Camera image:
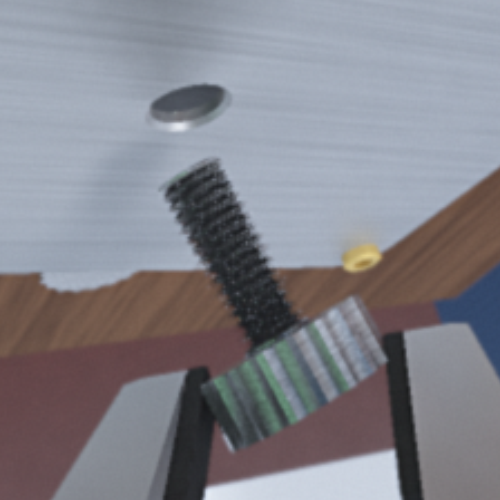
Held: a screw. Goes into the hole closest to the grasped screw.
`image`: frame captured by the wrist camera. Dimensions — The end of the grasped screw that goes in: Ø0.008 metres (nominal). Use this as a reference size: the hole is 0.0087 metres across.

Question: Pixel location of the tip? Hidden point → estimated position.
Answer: (188, 172)
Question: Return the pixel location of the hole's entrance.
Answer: (188, 108)
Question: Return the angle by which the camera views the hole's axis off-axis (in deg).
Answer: 62.0 degrees
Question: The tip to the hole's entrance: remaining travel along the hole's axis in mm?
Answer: 7 mm
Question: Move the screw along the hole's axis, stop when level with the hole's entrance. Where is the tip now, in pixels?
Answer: (174, 115)
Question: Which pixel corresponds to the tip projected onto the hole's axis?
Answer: (203, 165)
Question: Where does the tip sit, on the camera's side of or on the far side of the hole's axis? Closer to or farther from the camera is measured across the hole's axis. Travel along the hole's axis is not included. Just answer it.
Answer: Far side
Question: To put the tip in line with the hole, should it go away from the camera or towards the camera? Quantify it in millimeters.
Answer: Towards, 1 mm
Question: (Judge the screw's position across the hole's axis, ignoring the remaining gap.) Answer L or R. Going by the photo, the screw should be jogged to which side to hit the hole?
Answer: R
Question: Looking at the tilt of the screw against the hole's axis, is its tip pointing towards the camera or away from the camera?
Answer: Towards
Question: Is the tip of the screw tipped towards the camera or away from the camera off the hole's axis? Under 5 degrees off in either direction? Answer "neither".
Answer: Towards
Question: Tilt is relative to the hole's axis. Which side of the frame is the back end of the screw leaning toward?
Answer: Right
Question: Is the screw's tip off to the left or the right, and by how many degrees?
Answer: The left, 13.9°
